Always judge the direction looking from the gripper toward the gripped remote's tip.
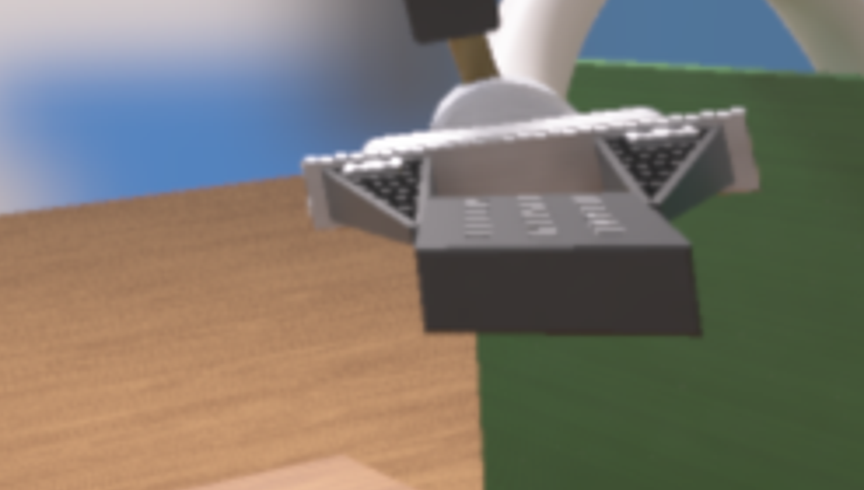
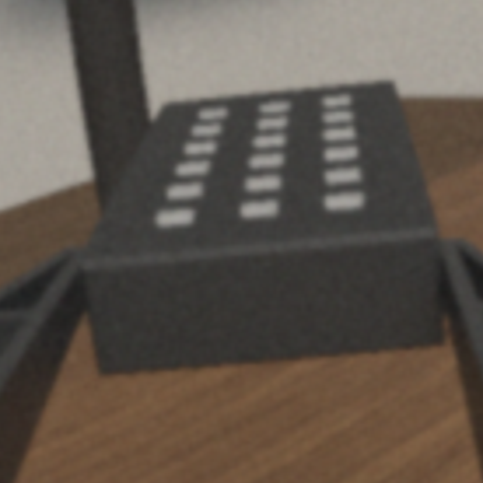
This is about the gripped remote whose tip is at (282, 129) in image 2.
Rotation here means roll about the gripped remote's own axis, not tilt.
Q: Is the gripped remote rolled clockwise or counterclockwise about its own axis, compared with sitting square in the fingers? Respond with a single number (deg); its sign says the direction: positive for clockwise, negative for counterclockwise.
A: -4
